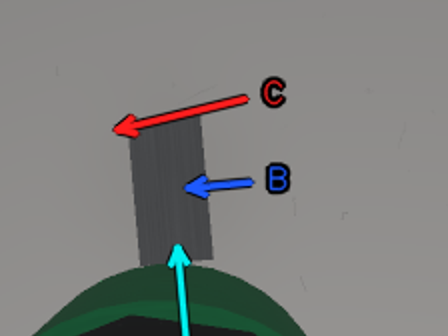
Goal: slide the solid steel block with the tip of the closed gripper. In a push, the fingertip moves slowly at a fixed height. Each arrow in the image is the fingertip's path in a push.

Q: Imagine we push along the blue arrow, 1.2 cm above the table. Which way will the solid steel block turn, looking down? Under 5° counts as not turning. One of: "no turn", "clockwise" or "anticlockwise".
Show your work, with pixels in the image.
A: The push goes from [250, 182] to [188, 188].
In the image, it goes mostly left.
The center of mass is at [172, 190].
The push's line passes through the center of mass.
Pushing left, through the center of mass, slides it with almost no turn.
Answer: no turn
